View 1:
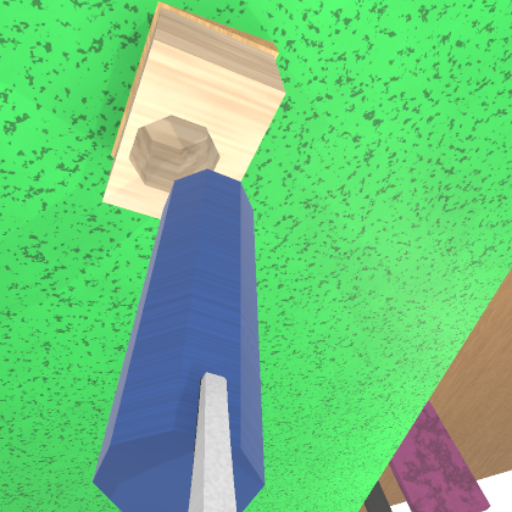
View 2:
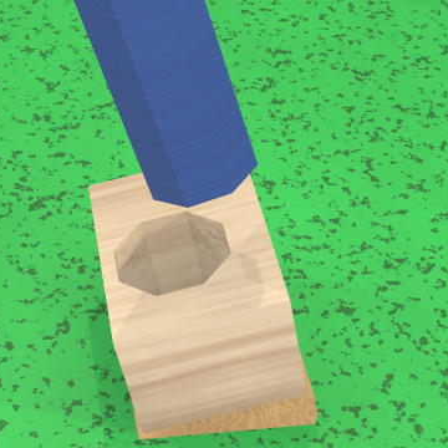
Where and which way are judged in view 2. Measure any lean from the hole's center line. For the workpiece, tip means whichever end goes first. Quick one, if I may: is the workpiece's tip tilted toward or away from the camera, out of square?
Toward
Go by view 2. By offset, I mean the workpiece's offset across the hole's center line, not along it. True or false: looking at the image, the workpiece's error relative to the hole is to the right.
True
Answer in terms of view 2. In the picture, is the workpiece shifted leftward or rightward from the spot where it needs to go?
It's shifted rightward.
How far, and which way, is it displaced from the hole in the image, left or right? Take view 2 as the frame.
17.8 mm right
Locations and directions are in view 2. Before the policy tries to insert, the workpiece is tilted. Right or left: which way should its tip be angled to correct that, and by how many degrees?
Left, 6 degrees
